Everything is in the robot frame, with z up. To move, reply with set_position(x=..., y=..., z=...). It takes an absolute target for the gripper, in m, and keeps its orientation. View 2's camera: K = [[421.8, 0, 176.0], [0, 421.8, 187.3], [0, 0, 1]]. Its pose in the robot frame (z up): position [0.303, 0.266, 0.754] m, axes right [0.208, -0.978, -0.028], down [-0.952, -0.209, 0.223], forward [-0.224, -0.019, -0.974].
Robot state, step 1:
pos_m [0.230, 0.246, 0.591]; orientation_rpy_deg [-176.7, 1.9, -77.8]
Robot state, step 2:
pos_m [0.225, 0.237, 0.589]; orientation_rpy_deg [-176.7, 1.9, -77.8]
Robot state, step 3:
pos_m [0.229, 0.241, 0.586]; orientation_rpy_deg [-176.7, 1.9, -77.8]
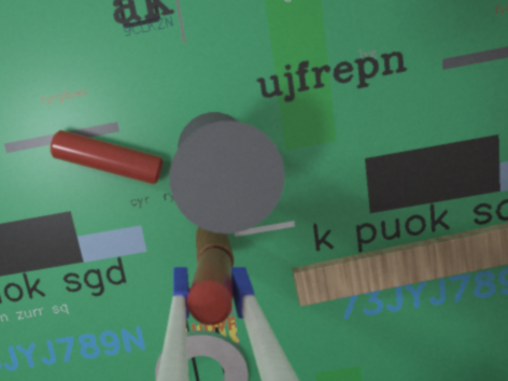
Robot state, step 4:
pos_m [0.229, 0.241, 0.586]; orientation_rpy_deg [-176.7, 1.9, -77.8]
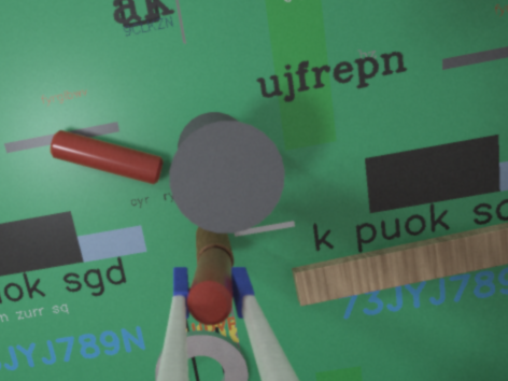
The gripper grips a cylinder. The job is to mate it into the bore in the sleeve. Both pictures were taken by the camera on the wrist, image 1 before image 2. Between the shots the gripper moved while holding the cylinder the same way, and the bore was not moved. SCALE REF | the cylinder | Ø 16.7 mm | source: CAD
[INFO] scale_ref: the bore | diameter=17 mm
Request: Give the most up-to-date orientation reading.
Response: [-176.7, 1.9, -77.8]
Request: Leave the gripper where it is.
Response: set_position(x=0.229, y=0.241, z=0.586)
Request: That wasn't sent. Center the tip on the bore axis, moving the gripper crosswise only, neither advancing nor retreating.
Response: set_position(x=0.228, y=0.240, z=0.586)
